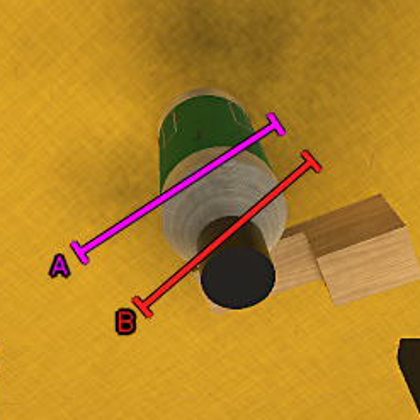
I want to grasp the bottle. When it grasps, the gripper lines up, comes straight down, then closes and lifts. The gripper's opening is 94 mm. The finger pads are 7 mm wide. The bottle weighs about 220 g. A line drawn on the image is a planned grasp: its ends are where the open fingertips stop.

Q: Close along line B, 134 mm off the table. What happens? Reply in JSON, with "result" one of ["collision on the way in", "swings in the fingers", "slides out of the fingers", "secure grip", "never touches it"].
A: {"result": "secure grip"}
